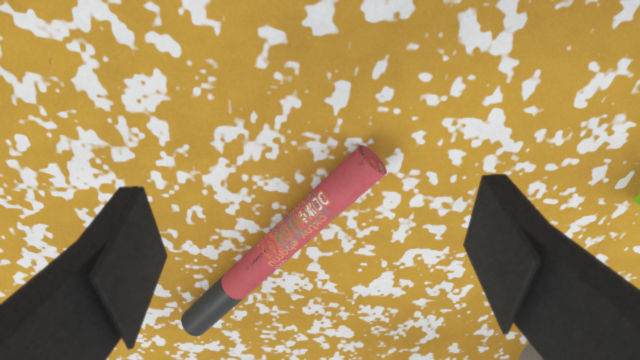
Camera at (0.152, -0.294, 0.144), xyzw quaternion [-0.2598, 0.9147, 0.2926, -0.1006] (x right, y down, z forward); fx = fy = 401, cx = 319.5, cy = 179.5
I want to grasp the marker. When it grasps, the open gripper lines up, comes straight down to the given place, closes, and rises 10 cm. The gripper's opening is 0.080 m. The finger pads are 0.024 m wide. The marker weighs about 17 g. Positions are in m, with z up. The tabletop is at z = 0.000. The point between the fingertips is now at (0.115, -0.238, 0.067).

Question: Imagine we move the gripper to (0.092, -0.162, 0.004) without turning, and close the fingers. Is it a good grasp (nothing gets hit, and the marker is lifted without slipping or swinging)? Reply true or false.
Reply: true

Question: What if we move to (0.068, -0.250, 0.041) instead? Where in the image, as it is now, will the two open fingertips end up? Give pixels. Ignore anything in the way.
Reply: (331, 199) and (571, 190)

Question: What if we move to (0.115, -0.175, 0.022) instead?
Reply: (138, 245) and (328, 238)

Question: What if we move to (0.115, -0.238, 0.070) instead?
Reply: (153, 231) and (475, 220)

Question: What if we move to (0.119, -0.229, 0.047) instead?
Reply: (152, 189) and (417, 180)

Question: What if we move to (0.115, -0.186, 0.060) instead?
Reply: (111, 308) and (352, 298)

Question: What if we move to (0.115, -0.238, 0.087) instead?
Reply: (129, 284) and (501, 270)

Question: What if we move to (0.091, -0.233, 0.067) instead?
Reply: (237, 266) and (522, 255)
